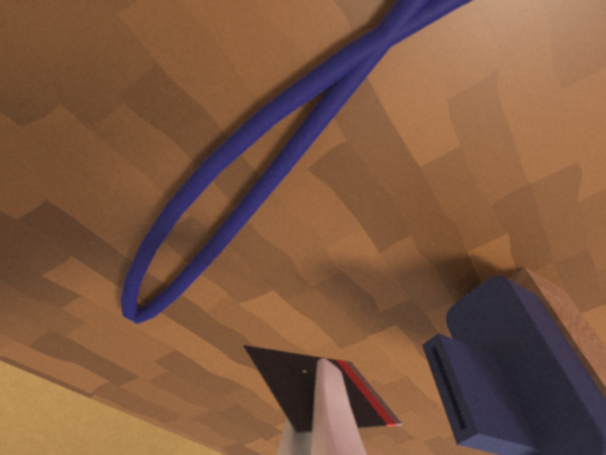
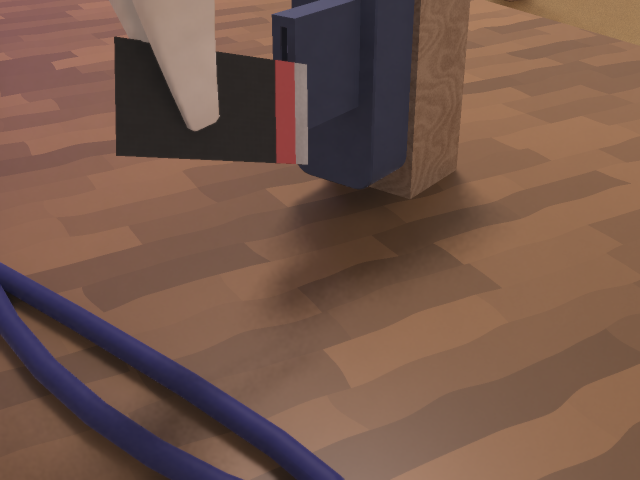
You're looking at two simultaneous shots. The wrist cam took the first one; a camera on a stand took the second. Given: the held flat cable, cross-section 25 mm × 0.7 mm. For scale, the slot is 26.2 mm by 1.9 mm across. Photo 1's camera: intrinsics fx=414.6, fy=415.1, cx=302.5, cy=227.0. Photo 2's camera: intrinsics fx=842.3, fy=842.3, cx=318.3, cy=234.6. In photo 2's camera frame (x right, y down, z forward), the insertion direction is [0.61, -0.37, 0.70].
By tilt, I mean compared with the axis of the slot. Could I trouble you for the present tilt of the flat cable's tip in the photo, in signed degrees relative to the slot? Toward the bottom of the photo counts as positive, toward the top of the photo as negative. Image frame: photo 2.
+22°
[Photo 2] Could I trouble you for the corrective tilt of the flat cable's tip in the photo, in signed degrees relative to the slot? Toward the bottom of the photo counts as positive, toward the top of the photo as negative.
-22°
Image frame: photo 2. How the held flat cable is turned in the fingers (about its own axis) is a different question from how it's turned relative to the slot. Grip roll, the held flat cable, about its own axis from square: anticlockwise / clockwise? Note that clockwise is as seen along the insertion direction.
anticlockwise
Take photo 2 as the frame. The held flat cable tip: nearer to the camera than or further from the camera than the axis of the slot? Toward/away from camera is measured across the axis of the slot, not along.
nearer
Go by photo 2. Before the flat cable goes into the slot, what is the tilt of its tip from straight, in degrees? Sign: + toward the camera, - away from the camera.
+5°
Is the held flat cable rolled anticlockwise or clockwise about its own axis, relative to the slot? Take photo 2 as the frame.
anticlockwise
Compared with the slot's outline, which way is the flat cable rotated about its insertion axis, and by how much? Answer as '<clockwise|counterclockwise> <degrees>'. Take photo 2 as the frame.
counterclockwise 20
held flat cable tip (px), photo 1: [374, 391]
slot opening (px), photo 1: [447, 384]
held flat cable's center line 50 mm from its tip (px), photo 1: [274, 385]
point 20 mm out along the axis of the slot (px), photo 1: [400, 369]
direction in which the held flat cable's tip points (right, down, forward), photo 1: [0.59, 0.32, 0.74]
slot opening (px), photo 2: [284, 76]
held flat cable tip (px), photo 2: [306, 114]
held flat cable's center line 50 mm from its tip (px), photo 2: [125, 97]
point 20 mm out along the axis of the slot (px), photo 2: [234, 94]
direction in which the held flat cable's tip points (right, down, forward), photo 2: [0.76, -0.02, 0.65]
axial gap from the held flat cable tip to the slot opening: 12.9 mm
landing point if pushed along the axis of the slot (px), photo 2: [337, 101]
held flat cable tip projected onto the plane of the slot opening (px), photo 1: [403, 399]
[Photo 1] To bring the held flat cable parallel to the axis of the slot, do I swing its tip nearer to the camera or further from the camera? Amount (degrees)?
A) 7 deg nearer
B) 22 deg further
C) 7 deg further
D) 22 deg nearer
D
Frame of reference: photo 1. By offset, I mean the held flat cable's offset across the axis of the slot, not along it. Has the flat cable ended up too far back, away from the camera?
Yes
